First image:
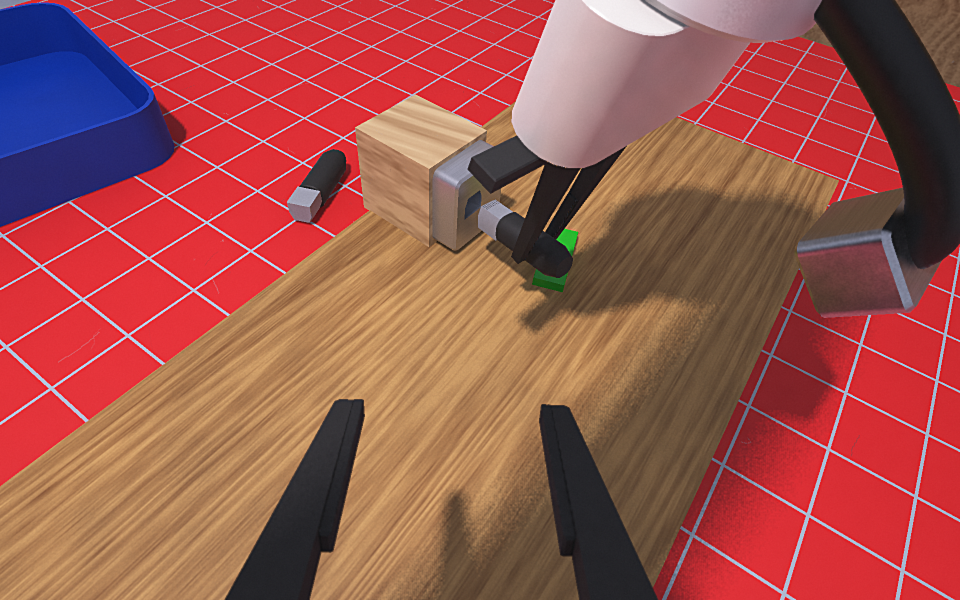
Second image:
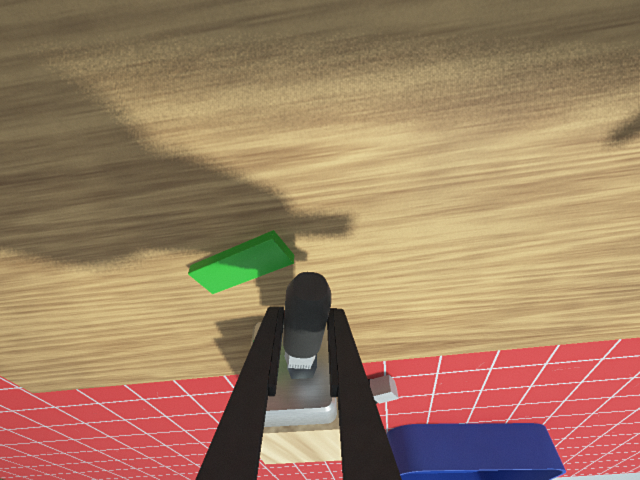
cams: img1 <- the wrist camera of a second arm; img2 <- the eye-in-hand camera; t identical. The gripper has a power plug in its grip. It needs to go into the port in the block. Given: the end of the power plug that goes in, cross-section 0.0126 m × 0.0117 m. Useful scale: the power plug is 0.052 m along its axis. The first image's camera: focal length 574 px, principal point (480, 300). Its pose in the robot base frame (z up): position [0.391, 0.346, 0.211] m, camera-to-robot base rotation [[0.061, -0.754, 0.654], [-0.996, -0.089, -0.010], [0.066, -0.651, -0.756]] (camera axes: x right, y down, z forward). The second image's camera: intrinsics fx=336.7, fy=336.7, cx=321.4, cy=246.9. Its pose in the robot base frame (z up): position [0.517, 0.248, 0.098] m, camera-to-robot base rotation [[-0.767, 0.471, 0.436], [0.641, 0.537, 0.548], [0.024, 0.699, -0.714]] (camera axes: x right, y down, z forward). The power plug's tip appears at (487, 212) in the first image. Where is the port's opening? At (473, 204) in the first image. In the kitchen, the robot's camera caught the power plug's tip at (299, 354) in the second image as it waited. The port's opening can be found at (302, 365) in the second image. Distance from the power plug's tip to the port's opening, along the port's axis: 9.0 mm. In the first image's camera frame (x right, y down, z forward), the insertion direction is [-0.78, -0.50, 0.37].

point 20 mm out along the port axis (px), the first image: (505, 222)
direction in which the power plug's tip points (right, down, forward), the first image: [-0.65, -0.55, 0.53]
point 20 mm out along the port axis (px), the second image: (295, 341)
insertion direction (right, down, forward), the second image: [0.09, 0.71, 0.70]
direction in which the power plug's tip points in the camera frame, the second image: [-0.11, 0.65, 0.75]
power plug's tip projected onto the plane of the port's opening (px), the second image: (302, 364)
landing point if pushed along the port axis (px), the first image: (473, 204)
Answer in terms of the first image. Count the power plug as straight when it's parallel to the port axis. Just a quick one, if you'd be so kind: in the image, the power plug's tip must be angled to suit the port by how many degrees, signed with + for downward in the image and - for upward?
+4.6°
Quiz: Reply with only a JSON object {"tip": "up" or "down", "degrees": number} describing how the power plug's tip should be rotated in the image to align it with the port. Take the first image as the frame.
{"tip": "down", "degrees": 4.6}
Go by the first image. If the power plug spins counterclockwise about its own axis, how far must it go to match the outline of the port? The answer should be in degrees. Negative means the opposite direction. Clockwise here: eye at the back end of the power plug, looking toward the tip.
1.6
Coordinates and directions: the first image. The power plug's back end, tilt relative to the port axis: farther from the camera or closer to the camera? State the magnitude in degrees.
closer, 11.4 deg
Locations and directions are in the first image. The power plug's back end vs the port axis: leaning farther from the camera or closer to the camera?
closer
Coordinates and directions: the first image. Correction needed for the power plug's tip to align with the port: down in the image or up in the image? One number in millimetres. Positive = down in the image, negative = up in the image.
-0.1
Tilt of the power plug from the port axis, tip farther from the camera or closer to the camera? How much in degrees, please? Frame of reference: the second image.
farther, 7.8 deg
